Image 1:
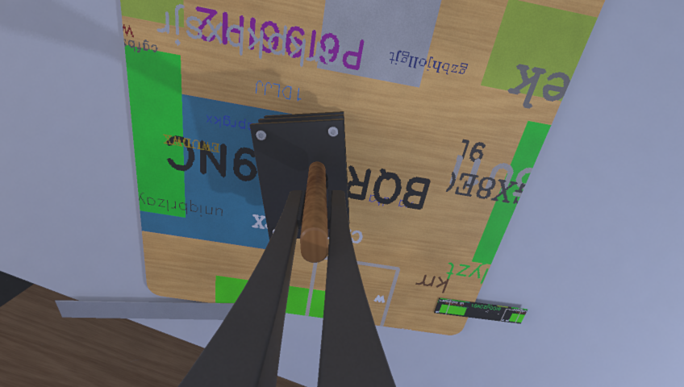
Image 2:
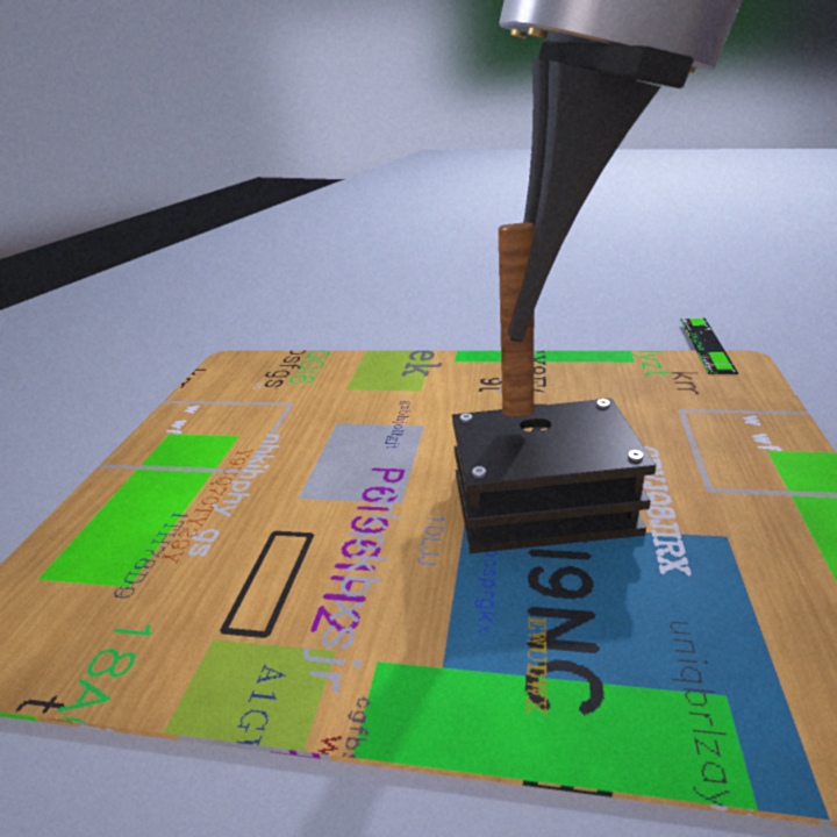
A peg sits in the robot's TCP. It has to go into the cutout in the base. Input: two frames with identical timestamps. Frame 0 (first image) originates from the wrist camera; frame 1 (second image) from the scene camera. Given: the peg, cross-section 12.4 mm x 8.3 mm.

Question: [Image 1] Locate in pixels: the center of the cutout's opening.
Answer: [320, 181]
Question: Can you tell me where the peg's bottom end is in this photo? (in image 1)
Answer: [317, 172]
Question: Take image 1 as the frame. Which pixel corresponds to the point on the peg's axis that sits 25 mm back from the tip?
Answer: [316, 190]
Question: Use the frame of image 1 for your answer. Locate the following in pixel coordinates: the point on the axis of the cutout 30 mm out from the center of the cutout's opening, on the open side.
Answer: [314, 203]
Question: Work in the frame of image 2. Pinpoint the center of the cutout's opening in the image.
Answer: [535, 424]
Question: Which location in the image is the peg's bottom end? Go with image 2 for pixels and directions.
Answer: [518, 412]
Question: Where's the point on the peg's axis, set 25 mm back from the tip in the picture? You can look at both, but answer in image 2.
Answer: [517, 352]
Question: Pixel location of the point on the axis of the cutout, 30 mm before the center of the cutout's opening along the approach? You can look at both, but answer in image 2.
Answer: [537, 357]
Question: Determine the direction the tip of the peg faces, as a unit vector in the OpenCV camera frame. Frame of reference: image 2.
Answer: [0.09, 0.88, 0.47]
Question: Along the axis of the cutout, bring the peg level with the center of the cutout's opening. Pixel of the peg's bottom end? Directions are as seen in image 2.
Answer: [518, 426]
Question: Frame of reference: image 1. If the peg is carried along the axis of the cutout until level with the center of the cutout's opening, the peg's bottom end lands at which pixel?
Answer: [318, 168]
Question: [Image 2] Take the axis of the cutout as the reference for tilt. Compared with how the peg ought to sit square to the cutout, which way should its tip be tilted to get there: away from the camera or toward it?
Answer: Away from the camera
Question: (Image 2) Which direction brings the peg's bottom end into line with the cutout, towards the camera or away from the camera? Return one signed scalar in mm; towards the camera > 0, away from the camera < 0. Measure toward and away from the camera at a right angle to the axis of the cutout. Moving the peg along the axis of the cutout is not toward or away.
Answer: -1.7
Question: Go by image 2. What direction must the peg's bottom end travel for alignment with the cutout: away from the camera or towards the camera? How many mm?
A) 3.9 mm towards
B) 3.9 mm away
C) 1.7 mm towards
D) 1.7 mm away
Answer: D
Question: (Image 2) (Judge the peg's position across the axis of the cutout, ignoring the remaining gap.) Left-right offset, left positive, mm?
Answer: 6.8 mm
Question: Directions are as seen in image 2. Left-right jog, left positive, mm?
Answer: -6.8 mm
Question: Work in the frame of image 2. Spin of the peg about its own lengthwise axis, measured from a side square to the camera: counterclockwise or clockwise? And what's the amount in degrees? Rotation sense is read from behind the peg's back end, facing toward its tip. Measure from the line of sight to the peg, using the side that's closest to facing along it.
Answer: 8.0° counterclockwise
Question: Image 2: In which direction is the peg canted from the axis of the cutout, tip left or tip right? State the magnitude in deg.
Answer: 0.9° right
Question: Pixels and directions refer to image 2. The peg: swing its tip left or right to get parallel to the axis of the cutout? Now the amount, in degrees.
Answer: 0.9° left
